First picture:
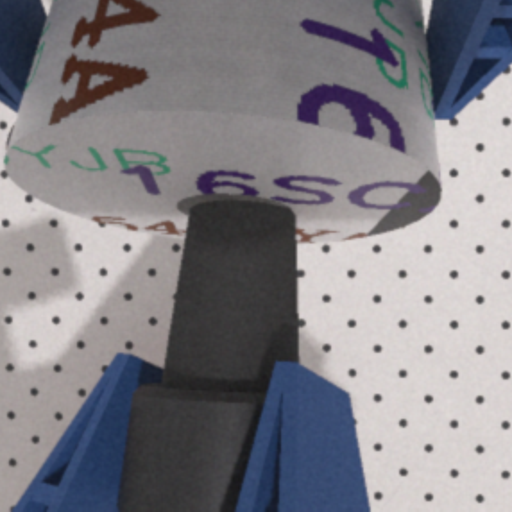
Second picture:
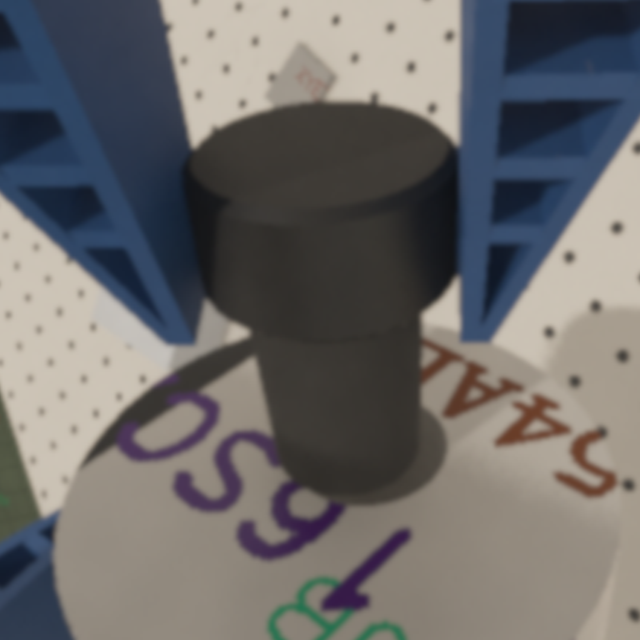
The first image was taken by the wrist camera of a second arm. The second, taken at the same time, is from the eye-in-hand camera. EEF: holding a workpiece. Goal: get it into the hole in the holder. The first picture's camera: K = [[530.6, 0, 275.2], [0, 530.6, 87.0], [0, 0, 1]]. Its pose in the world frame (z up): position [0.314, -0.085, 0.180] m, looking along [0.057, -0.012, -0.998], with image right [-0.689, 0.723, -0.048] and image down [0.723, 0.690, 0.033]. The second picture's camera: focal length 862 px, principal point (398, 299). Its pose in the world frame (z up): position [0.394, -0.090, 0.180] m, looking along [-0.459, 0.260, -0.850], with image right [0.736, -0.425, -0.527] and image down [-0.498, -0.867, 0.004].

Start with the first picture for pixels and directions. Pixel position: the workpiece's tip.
(242, 214)
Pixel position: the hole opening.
(235, 211)
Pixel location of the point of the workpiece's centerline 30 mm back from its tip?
(226, 447)
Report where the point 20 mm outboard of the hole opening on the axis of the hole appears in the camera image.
(223, 351)
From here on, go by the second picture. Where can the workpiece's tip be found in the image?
(348, 443)
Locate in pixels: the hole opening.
(368, 445)
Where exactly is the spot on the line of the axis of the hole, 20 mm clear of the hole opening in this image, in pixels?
(356, 304)
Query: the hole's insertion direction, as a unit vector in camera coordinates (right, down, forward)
[0.04, 0.82, 0.57]
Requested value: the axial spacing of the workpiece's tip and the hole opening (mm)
1.0 mm
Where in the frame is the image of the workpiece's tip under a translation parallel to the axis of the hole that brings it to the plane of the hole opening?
(349, 449)
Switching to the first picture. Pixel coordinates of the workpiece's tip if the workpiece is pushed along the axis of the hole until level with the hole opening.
(243, 208)
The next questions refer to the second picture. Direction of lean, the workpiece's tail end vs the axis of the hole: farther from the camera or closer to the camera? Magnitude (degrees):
farther, 1°
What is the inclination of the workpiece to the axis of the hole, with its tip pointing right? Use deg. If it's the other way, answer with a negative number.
0
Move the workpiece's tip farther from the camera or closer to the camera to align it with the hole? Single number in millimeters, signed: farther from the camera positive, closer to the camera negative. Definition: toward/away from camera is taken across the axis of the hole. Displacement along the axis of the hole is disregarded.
0.4
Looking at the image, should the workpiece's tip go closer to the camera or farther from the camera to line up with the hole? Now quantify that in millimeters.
farther, 0.4 mm
